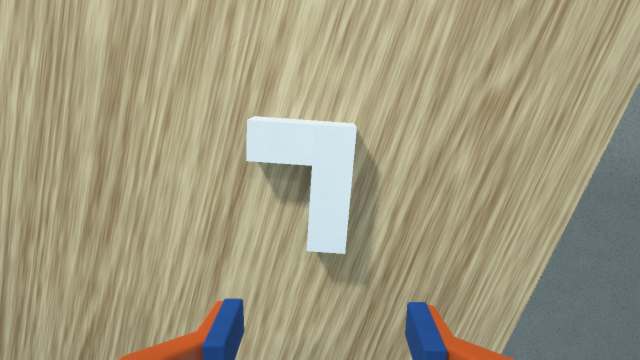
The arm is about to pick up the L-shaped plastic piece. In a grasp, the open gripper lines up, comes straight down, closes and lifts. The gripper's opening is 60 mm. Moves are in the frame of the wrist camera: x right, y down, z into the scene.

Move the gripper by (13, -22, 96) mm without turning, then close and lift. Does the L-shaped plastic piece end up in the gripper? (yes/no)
yes
